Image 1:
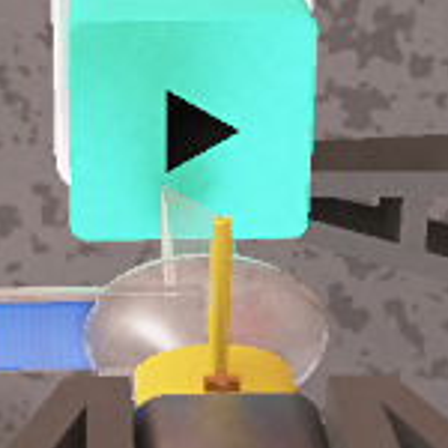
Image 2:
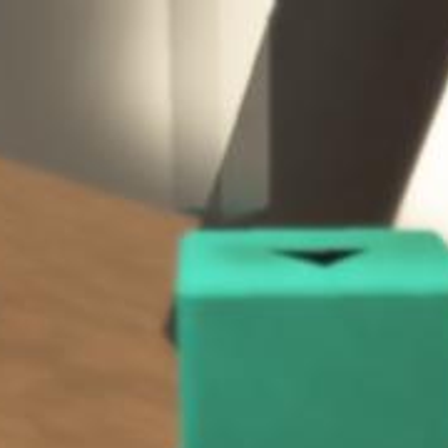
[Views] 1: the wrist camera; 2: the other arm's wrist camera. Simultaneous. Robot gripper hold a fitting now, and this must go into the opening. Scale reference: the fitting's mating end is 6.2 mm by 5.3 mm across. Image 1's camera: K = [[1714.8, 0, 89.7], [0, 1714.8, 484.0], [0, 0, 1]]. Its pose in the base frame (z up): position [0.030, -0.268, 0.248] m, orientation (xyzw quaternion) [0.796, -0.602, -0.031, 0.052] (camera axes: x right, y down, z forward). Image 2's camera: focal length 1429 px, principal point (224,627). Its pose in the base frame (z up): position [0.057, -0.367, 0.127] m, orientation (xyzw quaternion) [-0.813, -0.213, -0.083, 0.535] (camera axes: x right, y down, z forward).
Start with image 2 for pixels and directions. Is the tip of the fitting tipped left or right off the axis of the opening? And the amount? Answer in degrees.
0.0°
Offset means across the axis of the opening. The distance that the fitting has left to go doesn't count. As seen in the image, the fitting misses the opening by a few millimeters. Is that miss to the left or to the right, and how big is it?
To the left, 6.4 mm
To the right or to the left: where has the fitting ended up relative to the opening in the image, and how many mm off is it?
To the left, 6.4 mm
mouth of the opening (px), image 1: (190,131)
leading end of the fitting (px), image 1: (183,220)
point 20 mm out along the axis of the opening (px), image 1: (205,219)
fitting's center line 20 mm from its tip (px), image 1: (202,320)
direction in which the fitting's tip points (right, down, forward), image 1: [-0.02, -0.48, 0.88]
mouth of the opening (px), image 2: (320,255)
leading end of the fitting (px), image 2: (220,213)
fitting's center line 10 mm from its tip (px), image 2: (218,43)
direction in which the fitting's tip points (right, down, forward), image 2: [0.01, 0.90, 0.44]
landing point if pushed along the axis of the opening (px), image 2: (221,255)
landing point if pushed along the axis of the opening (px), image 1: (182,208)
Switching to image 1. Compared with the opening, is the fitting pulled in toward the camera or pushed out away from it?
Pushed out
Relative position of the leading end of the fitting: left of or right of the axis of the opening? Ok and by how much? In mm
1.5 mm left
